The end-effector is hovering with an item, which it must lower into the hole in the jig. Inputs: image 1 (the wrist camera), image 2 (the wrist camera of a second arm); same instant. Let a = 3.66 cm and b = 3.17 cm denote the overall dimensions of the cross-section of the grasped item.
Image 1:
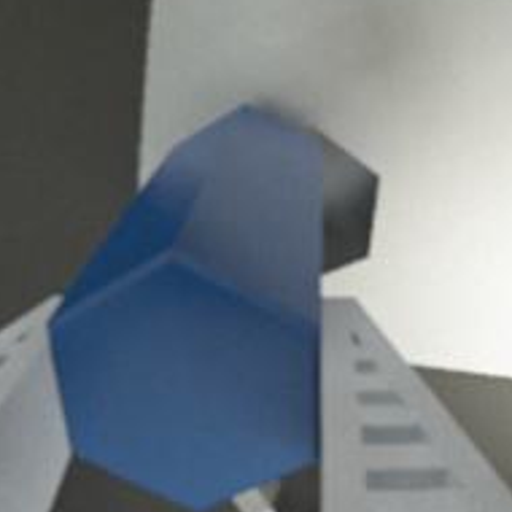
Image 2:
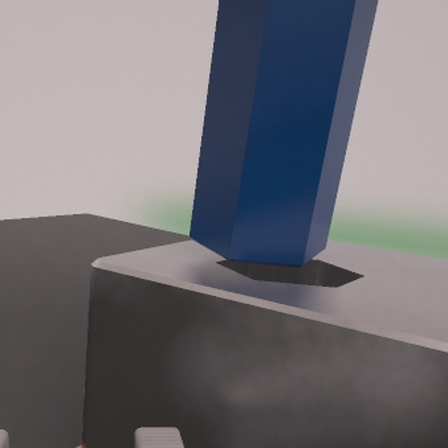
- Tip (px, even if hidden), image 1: (248, 184)
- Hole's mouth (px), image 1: (302, 208)
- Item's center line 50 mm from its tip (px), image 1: (219, 276)
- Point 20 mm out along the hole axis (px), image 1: (291, 230)
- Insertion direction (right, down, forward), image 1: [0.08, -0.33, 0.94]
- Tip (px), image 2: (256, 245)
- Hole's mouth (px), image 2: (289, 269)
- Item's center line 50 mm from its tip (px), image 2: (290, 47)
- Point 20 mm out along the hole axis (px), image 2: (299, 190)
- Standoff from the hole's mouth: 3 mm
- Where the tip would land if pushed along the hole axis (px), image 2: (255, 258)
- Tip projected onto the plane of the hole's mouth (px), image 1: (251, 181)
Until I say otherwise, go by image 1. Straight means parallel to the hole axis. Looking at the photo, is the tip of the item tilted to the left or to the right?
To the left.
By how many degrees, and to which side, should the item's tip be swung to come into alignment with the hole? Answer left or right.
4.8 degrees, right
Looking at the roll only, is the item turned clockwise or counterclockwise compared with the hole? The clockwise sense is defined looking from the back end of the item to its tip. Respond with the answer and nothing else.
Counterclockwise
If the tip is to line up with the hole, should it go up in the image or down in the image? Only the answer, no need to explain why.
Down
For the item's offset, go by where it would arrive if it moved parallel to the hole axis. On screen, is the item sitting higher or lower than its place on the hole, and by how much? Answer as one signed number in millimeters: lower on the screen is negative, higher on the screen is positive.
+6 mm
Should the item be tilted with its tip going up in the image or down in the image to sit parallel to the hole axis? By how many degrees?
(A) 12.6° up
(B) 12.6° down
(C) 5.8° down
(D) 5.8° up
C
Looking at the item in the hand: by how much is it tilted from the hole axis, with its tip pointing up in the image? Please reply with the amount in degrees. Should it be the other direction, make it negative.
5.8
